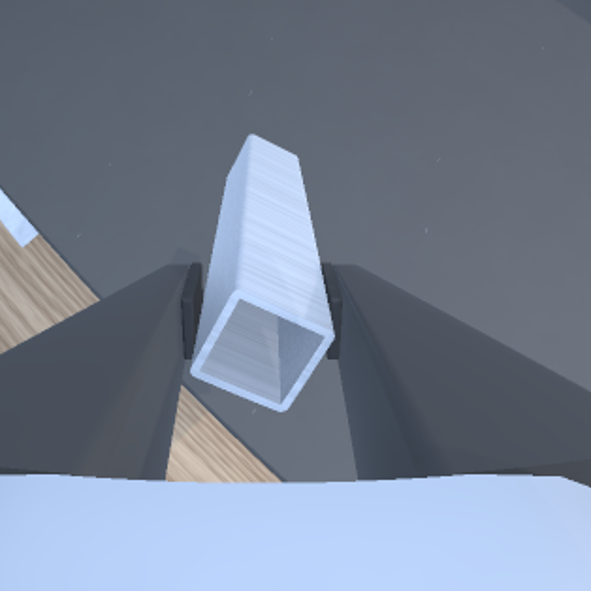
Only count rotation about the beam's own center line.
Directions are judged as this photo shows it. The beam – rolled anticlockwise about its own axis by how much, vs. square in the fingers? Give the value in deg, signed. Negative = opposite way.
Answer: -27

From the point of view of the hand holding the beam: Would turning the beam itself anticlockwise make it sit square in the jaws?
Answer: yes
